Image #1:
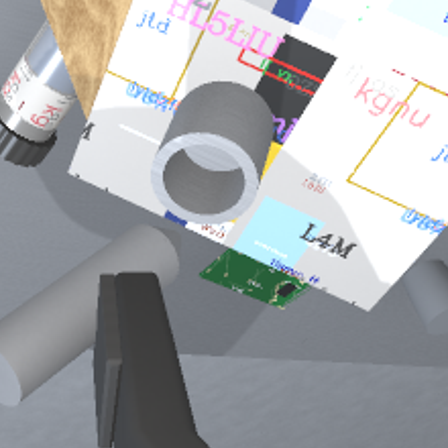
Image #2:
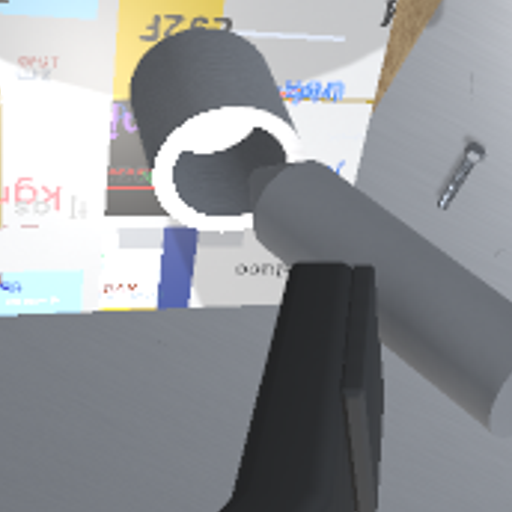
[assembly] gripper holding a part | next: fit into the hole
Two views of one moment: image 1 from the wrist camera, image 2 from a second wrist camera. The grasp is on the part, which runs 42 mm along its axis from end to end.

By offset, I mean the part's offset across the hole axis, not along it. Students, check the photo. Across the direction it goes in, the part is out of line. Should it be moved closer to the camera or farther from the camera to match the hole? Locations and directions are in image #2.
Farther

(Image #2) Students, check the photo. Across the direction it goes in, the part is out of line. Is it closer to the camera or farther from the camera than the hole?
Closer

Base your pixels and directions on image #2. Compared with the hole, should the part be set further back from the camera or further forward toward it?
Further back

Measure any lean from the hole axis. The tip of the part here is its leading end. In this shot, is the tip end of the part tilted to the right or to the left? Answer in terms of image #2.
It's tilted to the left.

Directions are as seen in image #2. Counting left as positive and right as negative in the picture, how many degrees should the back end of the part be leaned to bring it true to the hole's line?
24°

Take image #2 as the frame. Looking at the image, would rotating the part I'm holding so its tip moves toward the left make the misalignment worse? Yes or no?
Yes

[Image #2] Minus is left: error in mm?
3 mm

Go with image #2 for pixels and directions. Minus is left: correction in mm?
-3 mm

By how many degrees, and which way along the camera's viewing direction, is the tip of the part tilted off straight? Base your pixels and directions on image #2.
4° toward the camera

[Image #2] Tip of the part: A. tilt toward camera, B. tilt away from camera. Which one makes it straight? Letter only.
B
